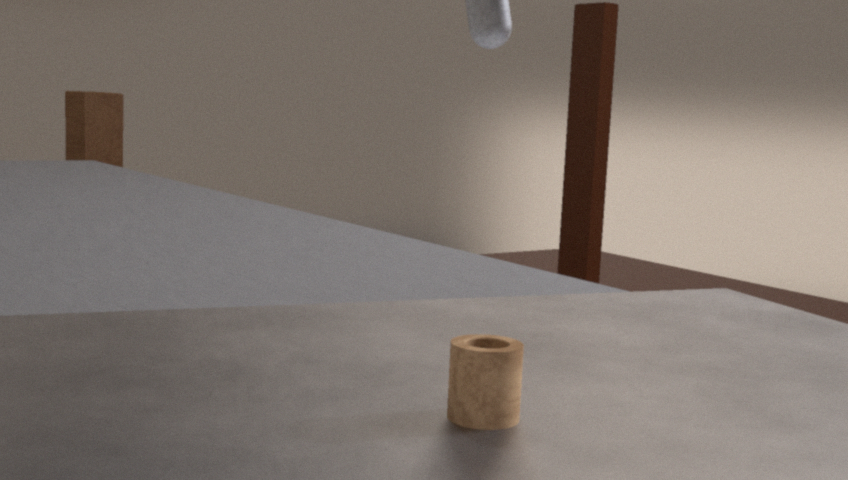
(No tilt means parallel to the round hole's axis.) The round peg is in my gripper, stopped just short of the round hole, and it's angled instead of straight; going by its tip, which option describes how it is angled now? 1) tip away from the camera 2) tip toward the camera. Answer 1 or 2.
1
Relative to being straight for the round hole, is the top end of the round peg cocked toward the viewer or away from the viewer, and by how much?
Toward the viewer, 4°
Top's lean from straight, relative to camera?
4° toward the camera.
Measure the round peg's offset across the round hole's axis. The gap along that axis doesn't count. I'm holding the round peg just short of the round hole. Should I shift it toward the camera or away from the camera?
I should shift it away from the camera.
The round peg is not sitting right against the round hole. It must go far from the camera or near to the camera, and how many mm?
Far from the camera, by 3 mm.
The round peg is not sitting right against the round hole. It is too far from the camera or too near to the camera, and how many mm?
Too near to the camera, by 3 mm.
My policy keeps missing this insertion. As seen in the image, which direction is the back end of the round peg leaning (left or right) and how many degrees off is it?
Left, 11 degrees
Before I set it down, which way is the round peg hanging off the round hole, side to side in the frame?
Left
